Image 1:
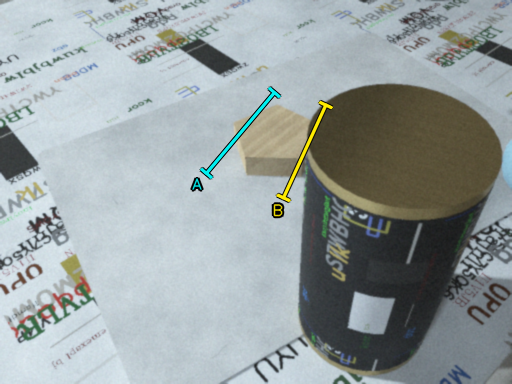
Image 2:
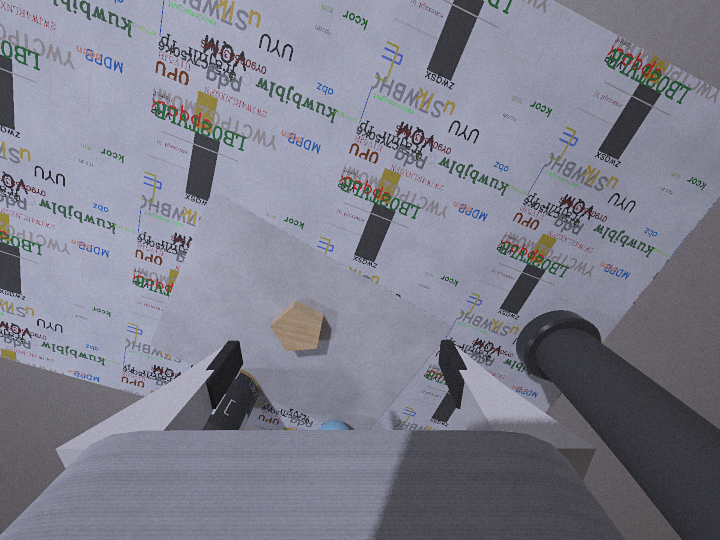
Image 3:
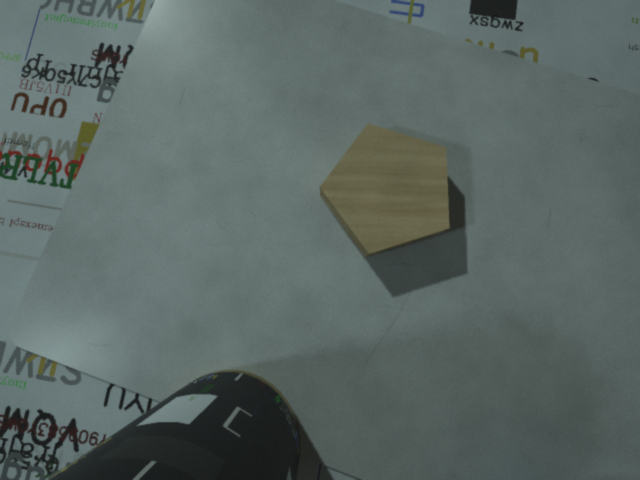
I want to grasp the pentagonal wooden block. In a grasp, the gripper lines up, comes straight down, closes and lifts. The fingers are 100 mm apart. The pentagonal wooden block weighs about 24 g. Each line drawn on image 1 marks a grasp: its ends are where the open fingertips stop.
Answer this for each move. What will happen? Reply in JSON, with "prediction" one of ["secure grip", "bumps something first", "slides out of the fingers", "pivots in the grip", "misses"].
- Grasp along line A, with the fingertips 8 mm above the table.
{"prediction": "slides out of the fingers"}
